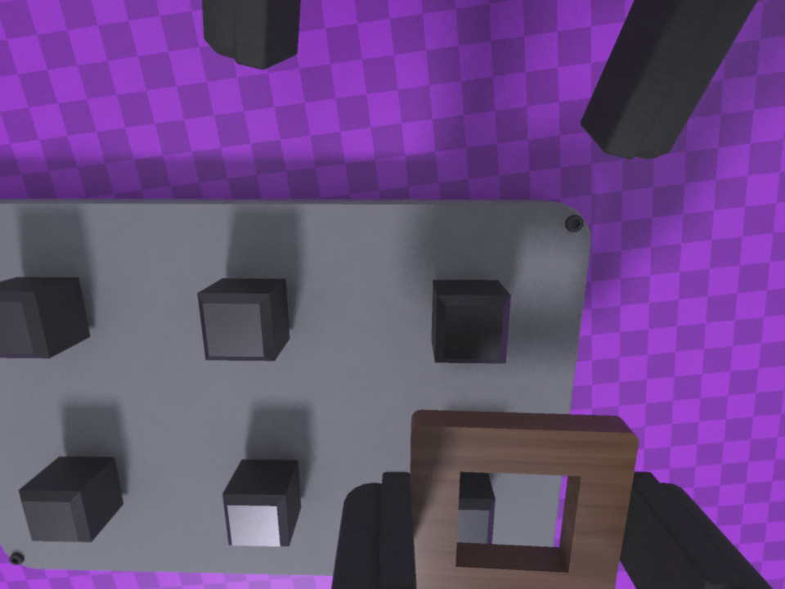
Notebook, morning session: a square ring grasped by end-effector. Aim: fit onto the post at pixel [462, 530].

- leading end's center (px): (509,500)
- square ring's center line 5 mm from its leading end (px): (514,517)
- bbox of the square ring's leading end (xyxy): [409, 408, 625, 584]
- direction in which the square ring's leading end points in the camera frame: [0.06, -0.26, 0.96]
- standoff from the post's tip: 17.0 mm
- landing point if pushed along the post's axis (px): (494,453)

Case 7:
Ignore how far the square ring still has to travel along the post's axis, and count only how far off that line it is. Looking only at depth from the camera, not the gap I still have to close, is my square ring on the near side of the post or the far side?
It's on the near side.

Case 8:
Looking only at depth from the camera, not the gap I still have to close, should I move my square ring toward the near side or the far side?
Toward the far side.

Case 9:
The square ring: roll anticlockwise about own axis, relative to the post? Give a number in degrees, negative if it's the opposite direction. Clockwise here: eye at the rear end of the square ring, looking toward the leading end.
0

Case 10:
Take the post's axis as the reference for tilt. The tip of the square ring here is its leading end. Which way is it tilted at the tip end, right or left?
right

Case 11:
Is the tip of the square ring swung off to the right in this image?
Yes.

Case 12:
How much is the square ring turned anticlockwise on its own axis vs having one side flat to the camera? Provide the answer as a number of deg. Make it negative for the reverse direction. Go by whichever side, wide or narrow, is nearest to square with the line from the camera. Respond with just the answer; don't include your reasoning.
-17

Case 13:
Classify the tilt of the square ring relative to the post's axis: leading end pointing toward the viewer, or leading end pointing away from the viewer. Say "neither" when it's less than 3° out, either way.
neither
